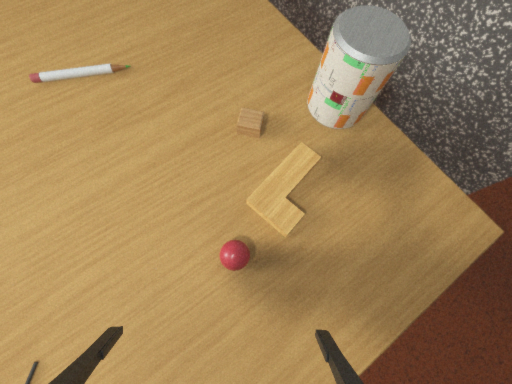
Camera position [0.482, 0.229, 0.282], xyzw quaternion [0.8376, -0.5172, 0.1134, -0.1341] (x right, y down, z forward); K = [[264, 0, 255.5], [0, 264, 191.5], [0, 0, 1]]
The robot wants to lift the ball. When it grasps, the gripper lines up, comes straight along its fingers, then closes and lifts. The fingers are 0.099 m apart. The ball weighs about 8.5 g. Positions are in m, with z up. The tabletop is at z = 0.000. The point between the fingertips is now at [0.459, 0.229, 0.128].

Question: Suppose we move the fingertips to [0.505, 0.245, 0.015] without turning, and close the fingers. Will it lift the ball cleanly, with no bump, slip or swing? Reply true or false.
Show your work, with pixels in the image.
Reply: Open fingertips: [186, 256] and [287, 259]
Their height above the table: 0.015 m
Way in: clear.
The fingers overlap it by 0.014 m from their tips.
Width at the pads: 0.029 m
Once gripped, the pads press on it about 15° from head-on.
Weight: about 8.5 g
Center of mass: [234, 255]
The pads can hold that.
Answer: true

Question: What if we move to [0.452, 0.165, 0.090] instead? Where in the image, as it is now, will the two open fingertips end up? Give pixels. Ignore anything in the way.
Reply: [230, 381] and [388, 382]
